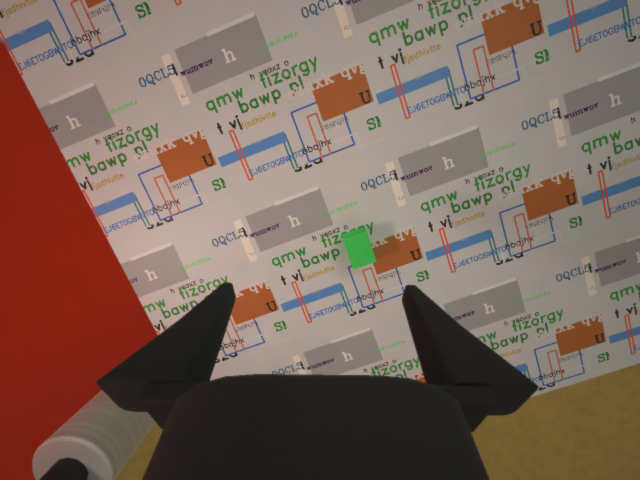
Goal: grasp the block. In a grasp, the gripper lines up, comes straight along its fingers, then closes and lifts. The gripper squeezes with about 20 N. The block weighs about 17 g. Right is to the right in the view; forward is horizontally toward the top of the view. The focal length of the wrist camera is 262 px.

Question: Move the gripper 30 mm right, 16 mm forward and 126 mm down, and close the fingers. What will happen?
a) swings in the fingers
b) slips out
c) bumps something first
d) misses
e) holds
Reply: e
